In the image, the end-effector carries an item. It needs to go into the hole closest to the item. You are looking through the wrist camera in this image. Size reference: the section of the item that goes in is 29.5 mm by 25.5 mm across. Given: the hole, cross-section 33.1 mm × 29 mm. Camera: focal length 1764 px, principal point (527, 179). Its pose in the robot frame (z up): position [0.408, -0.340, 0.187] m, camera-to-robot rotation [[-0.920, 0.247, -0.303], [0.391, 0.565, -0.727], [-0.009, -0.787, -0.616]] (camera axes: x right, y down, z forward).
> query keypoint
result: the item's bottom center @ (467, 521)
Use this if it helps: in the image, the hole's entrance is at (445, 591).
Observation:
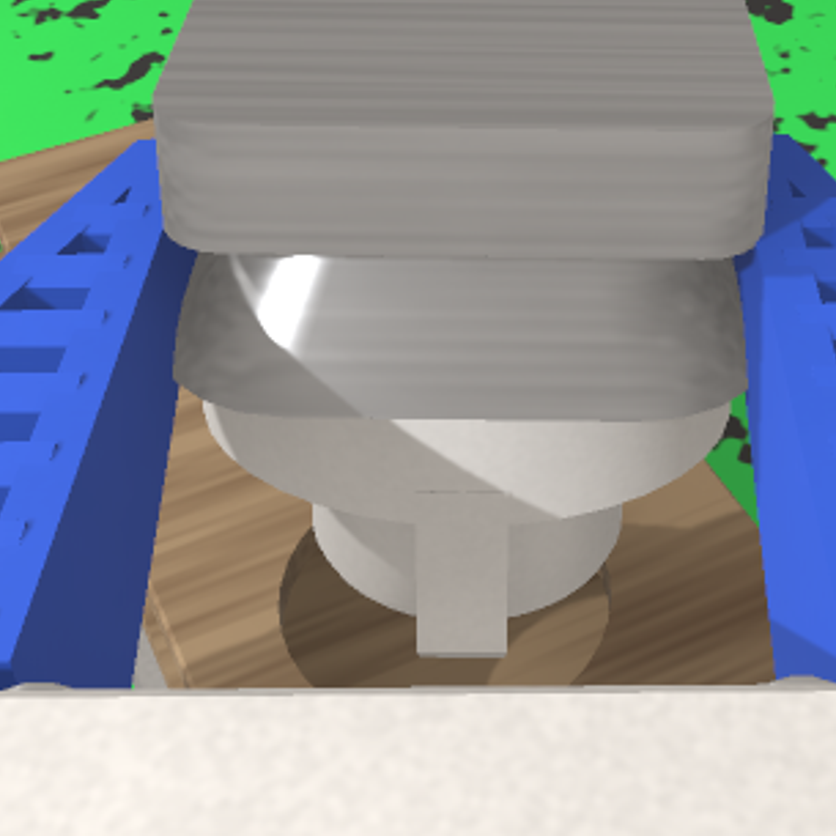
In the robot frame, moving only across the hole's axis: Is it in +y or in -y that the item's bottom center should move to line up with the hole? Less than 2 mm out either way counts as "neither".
-y
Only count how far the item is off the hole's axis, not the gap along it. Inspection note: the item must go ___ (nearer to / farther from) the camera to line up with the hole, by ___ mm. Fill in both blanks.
Farther from, 1.9 mm
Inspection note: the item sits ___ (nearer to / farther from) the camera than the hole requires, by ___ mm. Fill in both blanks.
Nearer to, 1.9 mm
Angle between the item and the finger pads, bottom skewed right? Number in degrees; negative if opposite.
-2
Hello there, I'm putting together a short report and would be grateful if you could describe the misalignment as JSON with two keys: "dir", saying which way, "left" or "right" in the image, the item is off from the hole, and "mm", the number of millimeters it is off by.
{"dir": "right", "mm": 2.2}
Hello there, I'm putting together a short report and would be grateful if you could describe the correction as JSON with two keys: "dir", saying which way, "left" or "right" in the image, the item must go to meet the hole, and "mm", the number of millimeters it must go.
{"dir": "left", "mm": 2.2}
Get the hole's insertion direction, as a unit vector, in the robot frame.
[0.00, 0.00, -1.00]
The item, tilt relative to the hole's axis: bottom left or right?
left
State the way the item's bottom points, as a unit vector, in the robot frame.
[0.09, 0.15, -0.98]
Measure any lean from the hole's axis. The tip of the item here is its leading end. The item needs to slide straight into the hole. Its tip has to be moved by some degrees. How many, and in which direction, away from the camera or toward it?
10 degrees, away from the camera.
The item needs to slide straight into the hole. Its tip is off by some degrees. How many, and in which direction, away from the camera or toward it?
10 degrees, toward the camera.
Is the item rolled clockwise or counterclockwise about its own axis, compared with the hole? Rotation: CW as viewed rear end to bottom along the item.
clockwise
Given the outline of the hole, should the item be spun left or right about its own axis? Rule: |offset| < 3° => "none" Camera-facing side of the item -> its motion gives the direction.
right
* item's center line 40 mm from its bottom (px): (468, 81)
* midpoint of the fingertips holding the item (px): (464, 175)
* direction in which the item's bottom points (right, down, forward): [-0.02, 0.88, 0.47]
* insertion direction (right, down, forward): [0.01, 0.79, 0.62]
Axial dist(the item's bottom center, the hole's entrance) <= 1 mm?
no
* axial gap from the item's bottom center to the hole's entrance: 11.1 mm
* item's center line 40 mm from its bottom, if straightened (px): (450, 133)
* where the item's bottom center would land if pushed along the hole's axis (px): (471, 606)
